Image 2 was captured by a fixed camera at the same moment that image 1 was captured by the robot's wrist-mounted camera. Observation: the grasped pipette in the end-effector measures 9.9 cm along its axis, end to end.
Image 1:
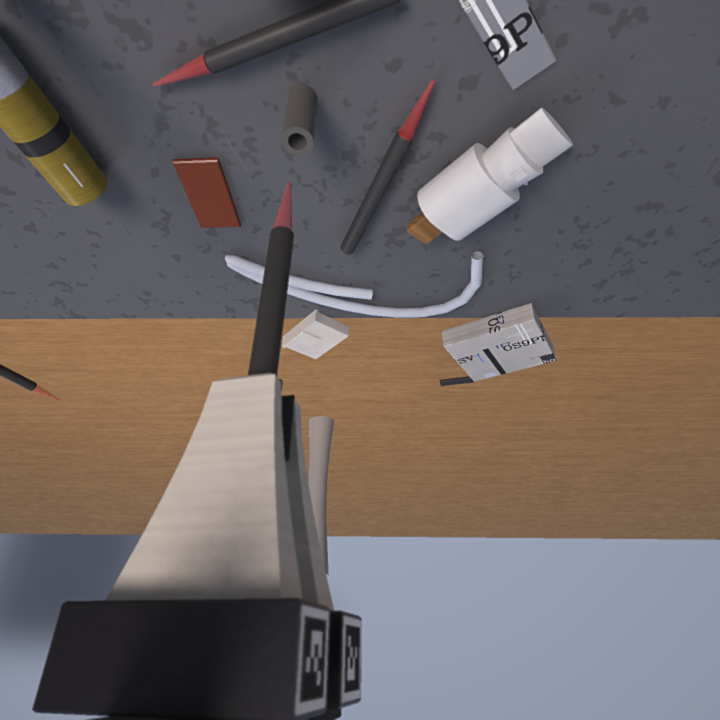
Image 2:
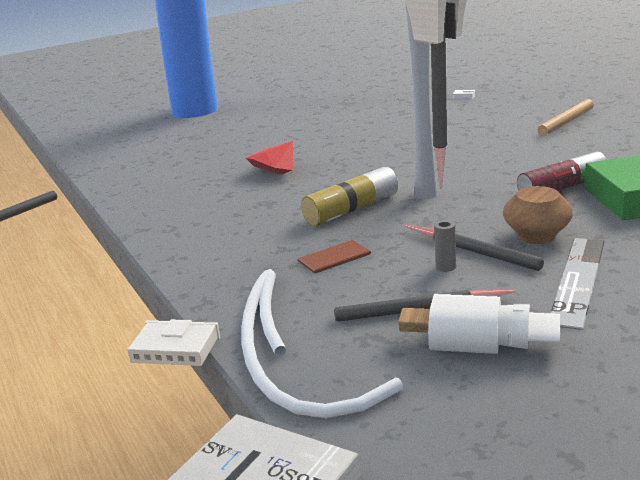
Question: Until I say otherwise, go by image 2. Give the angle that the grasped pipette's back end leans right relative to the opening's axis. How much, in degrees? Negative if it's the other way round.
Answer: 1

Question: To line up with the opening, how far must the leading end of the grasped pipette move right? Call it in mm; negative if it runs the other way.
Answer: 1

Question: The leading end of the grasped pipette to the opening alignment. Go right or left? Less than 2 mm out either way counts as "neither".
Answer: neither

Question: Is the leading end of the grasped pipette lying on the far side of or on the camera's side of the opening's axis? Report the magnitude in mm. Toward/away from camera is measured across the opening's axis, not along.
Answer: 0 mm

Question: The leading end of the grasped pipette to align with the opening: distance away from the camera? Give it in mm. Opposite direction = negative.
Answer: 0
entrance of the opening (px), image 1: (297, 141)
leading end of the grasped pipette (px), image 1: (289, 183)
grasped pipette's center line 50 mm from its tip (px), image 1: (274, 292)
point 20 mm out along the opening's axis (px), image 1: (292, 177)
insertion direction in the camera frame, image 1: [0.01, -0.85, 0.52]
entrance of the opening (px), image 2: (444, 224)
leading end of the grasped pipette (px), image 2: (440, 188)
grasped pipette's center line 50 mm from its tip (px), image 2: (439, 102)
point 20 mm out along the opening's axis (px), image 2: (443, 192)
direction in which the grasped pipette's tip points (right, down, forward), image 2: [0.08, 0.90, 0.42]
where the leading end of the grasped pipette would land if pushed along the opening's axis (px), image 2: (442, 224)
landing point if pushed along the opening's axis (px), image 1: (294, 143)

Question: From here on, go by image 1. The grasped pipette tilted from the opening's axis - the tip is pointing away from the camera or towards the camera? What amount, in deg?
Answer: away, 1°
